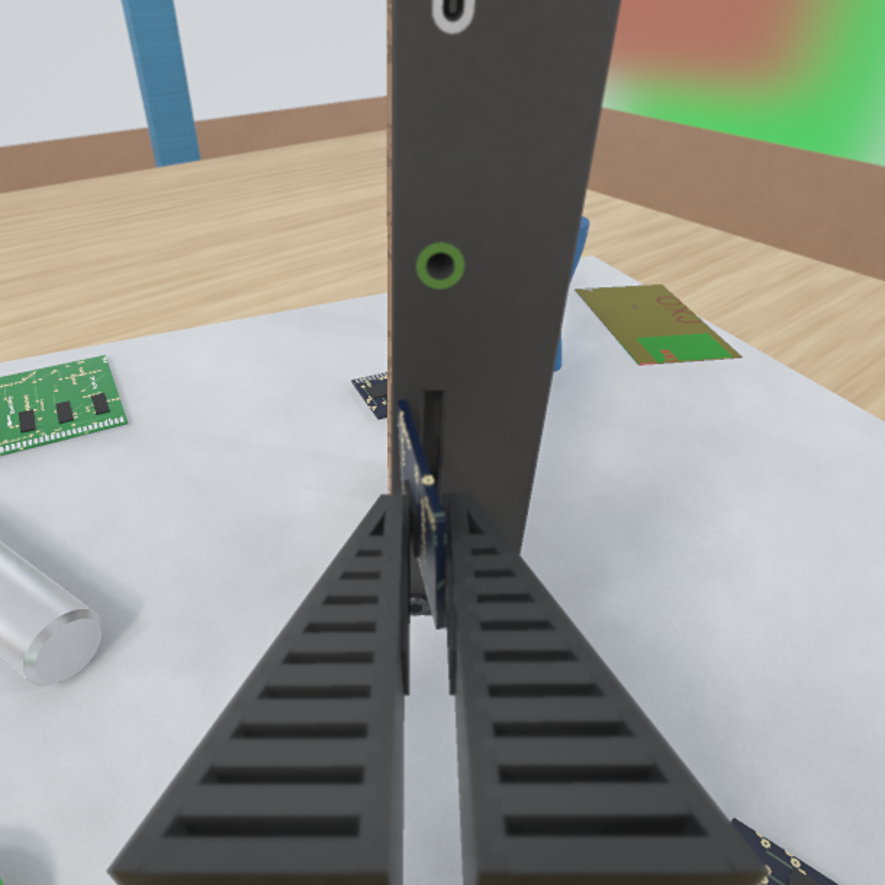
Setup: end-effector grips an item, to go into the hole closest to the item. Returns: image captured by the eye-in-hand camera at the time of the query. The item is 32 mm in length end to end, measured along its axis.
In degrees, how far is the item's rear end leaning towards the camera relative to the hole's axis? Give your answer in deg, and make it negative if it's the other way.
+2
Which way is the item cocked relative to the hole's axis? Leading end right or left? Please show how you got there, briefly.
Leading end at (404, 452)
30 mm back along its center line: (438, 569)
If it were straight, that would be at (401, 577)
The difference has a component of 36.8 px right
At about 6.77 px/mm, that's 36.8 / 6.77 = 5.4 mm
Its rear end leans asin(5.4 / 30) = 10° that way, so its leading end points left
Answer: left
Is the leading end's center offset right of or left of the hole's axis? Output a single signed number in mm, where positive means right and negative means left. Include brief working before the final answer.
Leading end at (404, 452), hole at (431, 448)
Gap along the axis ≈ 0.7 mm
Pushed straight in, it lands at (404, 450)
Its miss has a component of 27.1 px left
Scale that way ≈ 5.41 px/mm
Offset = 27.1 / 5.41 = 5.0 mm
Answer: -5.0
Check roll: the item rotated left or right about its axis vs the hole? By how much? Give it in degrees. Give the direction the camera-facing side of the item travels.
3° left
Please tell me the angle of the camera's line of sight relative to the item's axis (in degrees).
37
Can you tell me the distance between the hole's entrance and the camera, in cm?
12.0 cm
